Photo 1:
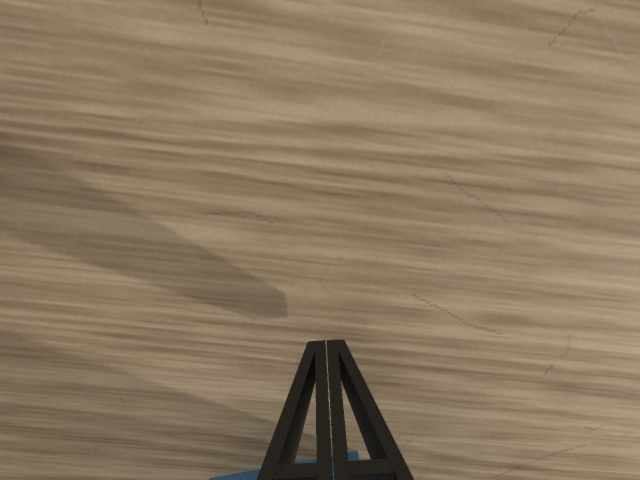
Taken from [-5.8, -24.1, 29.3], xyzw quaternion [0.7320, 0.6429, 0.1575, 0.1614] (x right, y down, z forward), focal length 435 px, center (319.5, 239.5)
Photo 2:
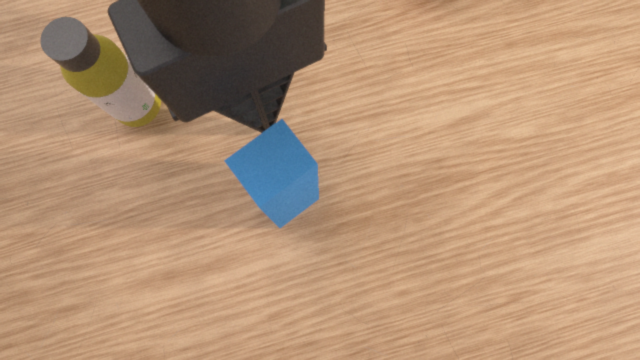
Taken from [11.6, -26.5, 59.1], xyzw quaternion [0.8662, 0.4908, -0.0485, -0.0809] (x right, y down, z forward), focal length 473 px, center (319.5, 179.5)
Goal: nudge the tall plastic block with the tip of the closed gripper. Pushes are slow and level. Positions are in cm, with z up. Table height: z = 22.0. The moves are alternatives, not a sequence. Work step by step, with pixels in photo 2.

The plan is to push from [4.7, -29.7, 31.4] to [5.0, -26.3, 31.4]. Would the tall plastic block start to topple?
Center of mass: [280, 183]
Path: [215, 197] to [266, 172]
The push is 9.4 cm up, and the edge of the base is 2.2 cm past the center of mass.
Tipping takes table friction over about 0.2, and most tables have more.
Answer: Yes

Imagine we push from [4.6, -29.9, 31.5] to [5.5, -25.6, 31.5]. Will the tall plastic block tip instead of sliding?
Center of mass: [280, 183]
Path: [211, 197] to [281, 173]
The push is 9.5 cm up, and the edge of the base is 2.0 cm past the center of mass.
Tipping takes table friction over about 0.2, and most tables have more.
Answer: Yes
